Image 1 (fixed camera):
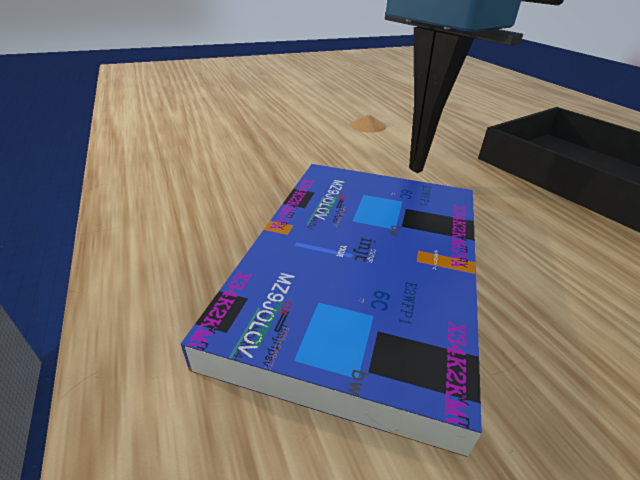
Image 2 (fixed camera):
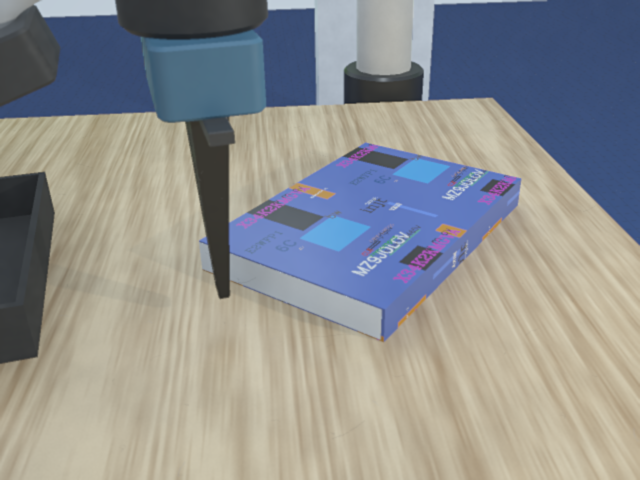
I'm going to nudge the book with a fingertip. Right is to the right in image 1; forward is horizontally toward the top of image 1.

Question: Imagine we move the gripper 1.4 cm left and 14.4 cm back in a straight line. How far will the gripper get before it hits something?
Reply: About 2.5 cm
